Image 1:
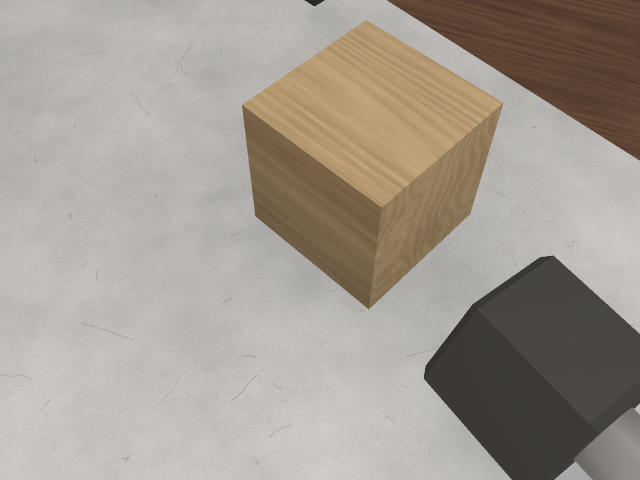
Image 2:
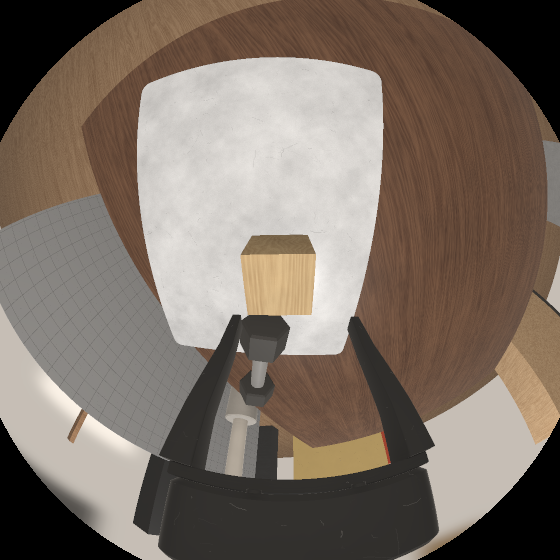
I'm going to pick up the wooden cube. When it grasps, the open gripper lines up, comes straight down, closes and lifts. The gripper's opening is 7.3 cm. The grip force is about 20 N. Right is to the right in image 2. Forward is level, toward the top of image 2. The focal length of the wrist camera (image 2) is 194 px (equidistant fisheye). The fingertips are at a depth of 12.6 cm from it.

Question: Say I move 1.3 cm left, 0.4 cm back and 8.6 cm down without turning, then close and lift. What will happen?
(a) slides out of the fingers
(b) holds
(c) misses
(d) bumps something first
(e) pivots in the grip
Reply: b

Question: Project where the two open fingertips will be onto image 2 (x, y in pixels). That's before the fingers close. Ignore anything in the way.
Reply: [245, 271] and [314, 273]
